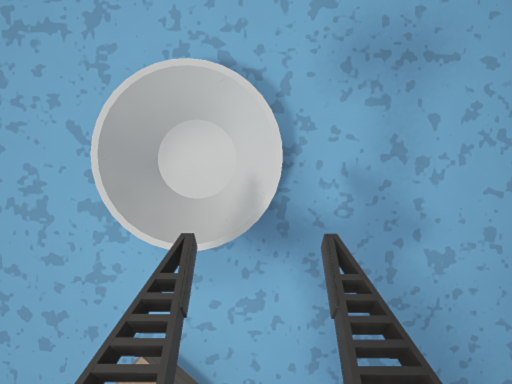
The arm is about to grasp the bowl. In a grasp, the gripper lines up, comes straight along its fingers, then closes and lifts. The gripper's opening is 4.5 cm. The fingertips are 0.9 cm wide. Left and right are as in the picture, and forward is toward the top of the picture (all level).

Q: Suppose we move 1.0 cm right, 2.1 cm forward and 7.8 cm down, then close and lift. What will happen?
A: A finger hits the bowl on the way in.

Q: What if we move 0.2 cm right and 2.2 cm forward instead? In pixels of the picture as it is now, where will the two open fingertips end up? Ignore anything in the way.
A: (201, 179) and (328, 179)

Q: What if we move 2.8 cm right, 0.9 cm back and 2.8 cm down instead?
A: (271, 248) and (372, 248)

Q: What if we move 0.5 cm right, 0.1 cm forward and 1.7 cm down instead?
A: (216, 229) and (326, 229)
